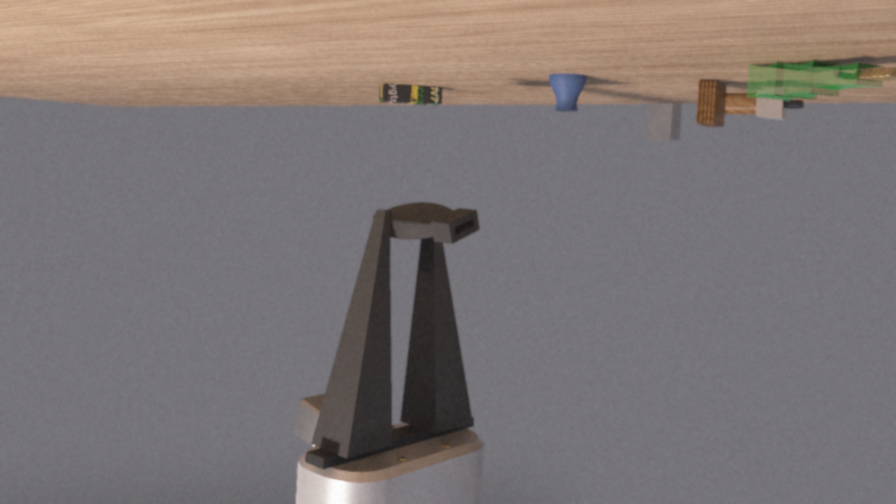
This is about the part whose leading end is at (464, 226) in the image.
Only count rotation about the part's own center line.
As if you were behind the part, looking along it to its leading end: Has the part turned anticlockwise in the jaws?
no

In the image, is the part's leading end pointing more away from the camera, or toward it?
toward
